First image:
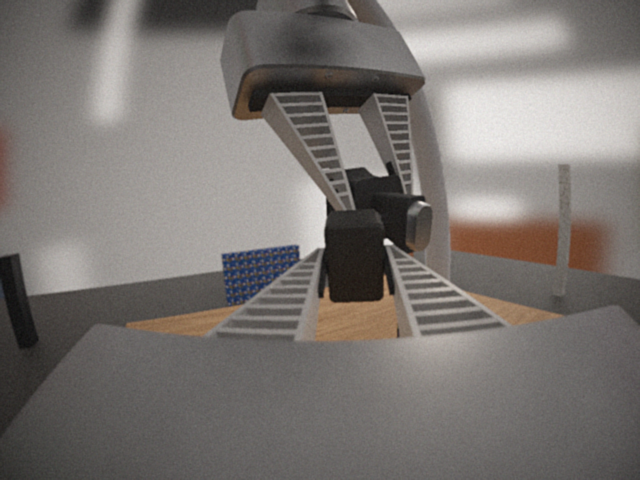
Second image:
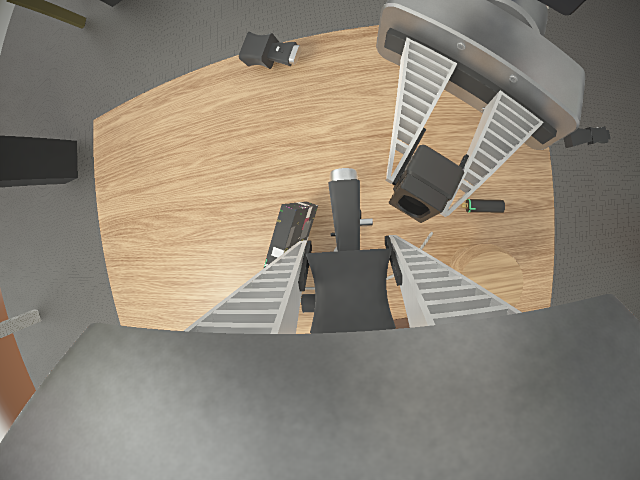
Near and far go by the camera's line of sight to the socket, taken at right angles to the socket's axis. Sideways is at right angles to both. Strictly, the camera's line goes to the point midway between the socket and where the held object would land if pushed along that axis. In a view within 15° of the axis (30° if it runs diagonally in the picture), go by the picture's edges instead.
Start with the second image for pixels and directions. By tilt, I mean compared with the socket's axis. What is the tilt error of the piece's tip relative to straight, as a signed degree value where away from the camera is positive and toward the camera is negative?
+2°
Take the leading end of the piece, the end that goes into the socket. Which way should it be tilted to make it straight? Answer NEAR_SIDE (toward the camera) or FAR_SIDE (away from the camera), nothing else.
NEAR_SIDE
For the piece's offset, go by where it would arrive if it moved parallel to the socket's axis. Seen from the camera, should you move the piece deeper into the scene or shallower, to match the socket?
Deeper
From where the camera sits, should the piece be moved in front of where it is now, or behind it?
behind
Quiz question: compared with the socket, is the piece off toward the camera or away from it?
Toward it
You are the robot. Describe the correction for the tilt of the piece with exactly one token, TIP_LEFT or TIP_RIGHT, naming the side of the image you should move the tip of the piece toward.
TIP_RIGHT
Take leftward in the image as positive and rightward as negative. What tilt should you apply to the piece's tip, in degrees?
-34°
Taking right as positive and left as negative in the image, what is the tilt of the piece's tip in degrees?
-34°
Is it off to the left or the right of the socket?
left
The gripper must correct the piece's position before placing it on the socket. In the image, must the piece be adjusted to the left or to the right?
To the right
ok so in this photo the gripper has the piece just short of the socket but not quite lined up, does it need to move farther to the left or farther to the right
farther to the right
